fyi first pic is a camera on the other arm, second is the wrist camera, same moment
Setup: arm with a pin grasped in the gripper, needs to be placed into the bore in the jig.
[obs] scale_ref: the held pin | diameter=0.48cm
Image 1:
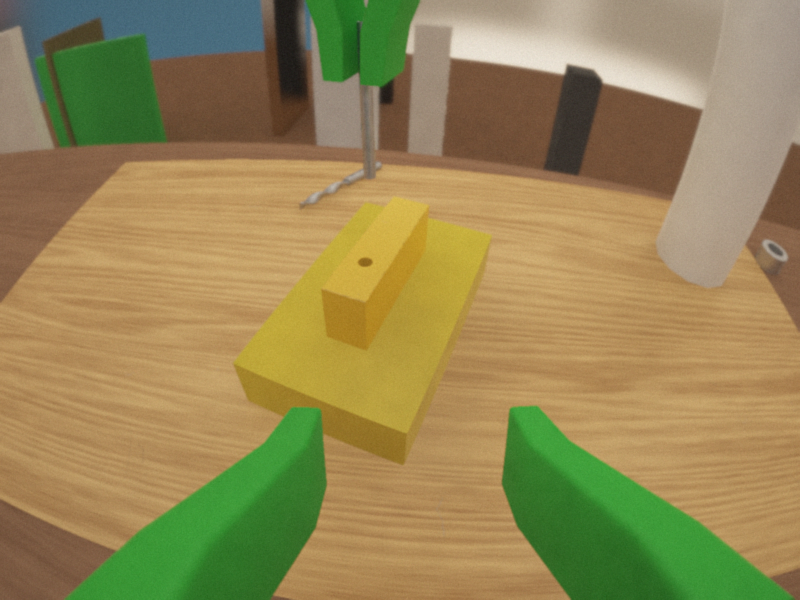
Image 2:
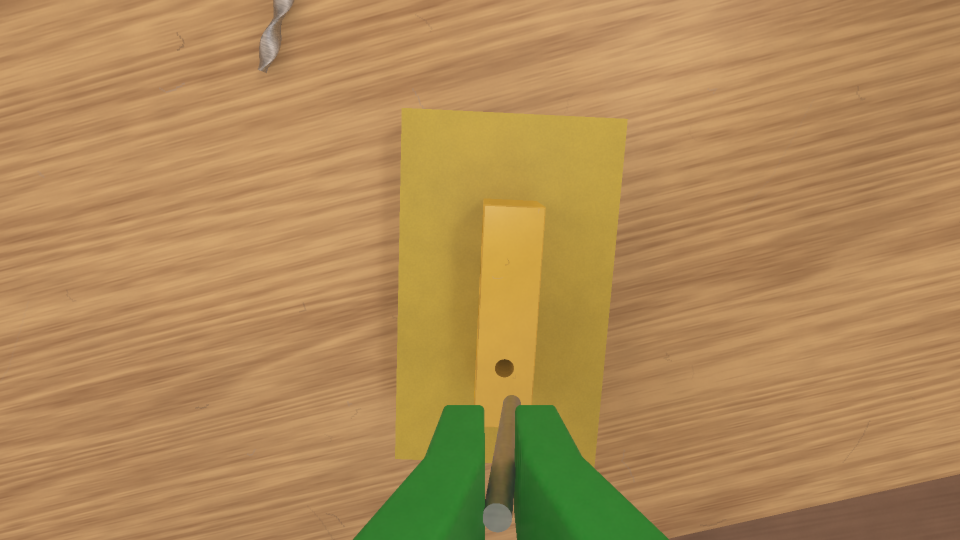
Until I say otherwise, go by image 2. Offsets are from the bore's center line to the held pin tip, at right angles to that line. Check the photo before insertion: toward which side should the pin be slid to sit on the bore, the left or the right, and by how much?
The left, 0.9 mm
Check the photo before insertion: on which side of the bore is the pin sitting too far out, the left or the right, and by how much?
The right, 0.9 mm
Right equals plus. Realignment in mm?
-0.9 mm
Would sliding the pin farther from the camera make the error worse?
No
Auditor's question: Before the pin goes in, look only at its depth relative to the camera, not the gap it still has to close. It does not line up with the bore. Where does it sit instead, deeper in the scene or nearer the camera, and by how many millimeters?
Nearer the camera, 5.0 mm
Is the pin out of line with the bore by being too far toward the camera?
Yes
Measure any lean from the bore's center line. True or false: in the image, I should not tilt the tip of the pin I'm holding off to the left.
False
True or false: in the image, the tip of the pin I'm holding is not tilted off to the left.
True
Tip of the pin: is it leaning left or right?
Right.
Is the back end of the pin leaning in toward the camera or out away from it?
toward
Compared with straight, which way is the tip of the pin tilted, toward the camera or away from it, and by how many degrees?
Away from the camera, 8°
